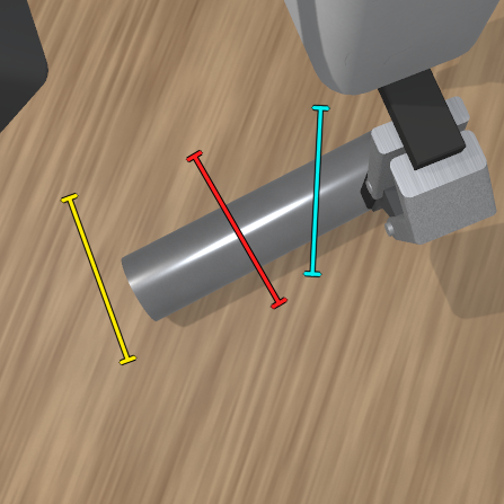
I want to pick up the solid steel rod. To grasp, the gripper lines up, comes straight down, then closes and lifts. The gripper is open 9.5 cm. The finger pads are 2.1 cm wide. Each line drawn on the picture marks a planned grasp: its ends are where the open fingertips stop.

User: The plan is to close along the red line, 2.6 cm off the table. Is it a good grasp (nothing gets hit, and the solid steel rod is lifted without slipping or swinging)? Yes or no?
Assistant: No
